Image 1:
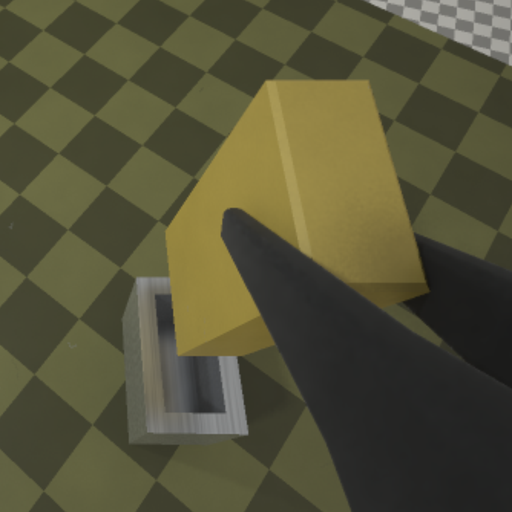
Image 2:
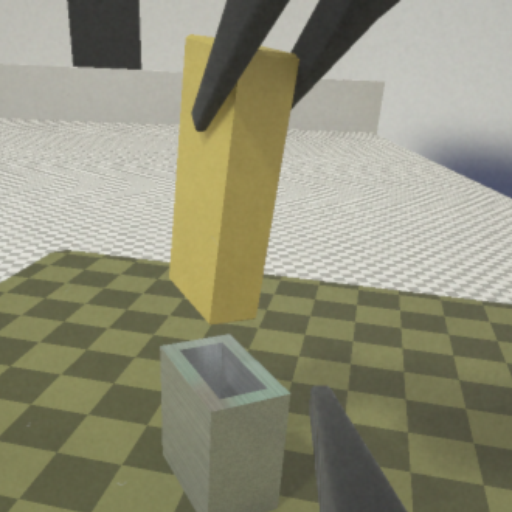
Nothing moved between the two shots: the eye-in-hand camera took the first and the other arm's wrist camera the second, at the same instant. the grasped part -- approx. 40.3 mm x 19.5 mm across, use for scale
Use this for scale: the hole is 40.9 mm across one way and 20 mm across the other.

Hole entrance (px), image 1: [188, 350]
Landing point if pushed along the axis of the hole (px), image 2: [208, 353]
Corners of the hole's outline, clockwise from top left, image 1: [154, 293], [209, 294], [226, 413], [164, 412]
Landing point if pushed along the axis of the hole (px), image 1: [185, 312]

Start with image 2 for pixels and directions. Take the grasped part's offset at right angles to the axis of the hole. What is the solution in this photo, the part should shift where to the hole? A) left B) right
B

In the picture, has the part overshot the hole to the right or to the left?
It has overshot to the left.
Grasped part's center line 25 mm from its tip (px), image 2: [217, 239]
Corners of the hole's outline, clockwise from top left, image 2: [179, 350], [222, 342], [267, 388], [219, 399]

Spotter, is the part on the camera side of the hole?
No

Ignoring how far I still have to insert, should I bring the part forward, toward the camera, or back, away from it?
I should bring it forward.
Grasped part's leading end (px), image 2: [210, 299]

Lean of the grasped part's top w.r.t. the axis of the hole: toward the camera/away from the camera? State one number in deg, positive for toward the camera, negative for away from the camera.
3

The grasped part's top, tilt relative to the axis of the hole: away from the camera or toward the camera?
Toward
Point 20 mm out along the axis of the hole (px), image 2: [222, 322]

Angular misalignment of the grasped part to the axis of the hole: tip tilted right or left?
Left

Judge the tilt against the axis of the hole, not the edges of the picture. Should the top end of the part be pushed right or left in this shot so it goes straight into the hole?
Left.
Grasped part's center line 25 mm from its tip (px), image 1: [225, 271]
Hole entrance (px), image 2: [221, 368]
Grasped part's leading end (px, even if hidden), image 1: [200, 291]

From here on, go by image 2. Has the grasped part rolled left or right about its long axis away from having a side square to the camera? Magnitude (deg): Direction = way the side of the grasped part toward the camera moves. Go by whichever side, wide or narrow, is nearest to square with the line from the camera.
27° right

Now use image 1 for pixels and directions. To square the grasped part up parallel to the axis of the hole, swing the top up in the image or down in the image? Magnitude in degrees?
5° up

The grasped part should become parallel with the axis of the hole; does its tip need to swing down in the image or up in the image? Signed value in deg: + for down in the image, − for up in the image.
5

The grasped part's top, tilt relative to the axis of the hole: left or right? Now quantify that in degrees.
3° right
